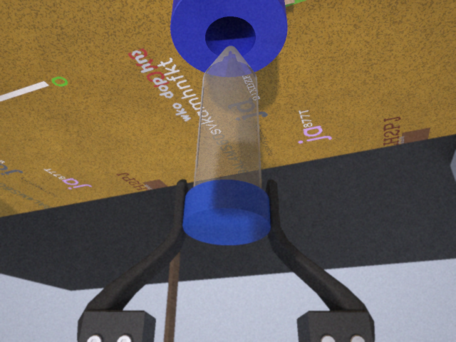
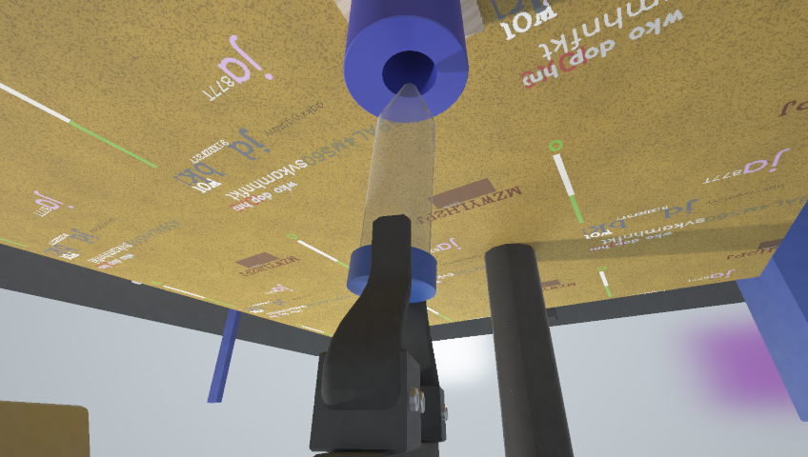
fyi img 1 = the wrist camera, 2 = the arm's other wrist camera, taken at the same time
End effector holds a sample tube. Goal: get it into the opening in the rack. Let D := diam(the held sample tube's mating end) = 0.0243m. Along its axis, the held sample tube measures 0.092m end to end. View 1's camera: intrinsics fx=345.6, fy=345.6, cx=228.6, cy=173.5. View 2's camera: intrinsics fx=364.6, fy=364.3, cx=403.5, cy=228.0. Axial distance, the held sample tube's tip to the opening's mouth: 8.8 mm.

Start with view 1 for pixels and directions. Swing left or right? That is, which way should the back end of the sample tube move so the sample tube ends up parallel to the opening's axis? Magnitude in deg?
Right, 1°
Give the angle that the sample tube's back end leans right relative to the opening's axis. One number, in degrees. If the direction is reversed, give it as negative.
-1
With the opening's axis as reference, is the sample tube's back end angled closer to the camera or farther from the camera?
Closer
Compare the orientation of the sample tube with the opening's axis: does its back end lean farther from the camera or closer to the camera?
Closer
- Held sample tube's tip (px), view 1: (230, 51)
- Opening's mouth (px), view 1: (230, 38)
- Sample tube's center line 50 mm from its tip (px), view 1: (228, 131)
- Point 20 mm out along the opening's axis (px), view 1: (230, 68)
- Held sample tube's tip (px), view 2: (409, 88)
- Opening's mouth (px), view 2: (409, 75)
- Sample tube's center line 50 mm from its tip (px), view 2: (401, 183)
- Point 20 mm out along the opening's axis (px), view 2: (409, 107)
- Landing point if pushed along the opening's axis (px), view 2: (409, 75)
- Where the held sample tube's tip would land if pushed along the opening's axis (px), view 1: (230, 38)
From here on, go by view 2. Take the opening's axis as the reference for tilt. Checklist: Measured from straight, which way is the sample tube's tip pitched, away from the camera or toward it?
The tip is pitched 2° toward the camera.
